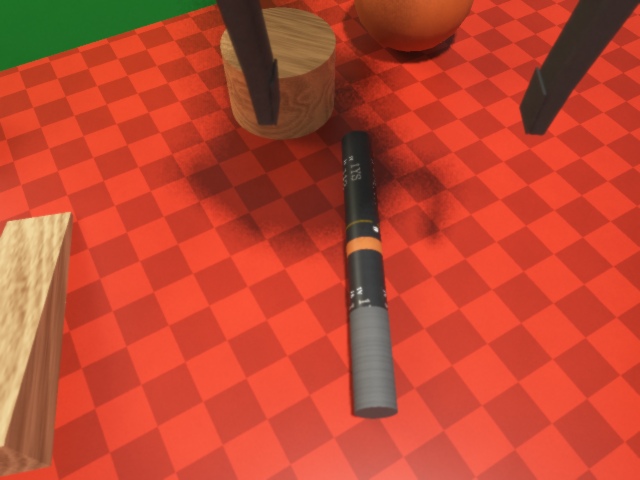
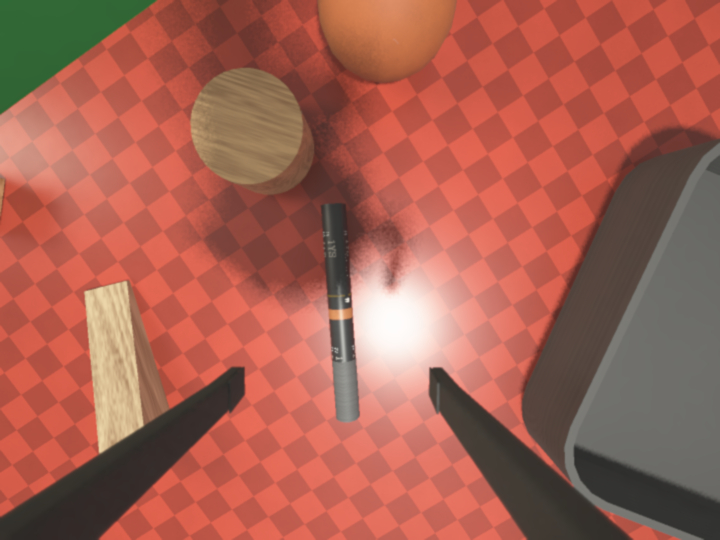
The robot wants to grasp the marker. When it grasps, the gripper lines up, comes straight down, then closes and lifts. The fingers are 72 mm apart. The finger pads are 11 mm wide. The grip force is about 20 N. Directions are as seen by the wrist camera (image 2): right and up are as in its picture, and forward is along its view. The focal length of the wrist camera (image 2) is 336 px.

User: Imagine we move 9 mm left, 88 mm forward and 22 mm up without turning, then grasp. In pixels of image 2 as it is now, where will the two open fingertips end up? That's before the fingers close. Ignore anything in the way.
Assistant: [276, 302] and [386, 302]

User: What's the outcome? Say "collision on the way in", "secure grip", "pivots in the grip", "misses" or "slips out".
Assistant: secure grip

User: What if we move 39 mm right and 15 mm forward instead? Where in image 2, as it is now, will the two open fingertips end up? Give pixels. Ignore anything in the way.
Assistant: [346, 368] and [511, 369]

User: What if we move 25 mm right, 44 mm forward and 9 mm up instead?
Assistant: [321, 335] and [459, 336]

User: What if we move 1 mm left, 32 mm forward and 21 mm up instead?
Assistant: [266, 315] and [414, 315]

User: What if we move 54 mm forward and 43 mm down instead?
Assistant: [278, 426] and [408, 427]
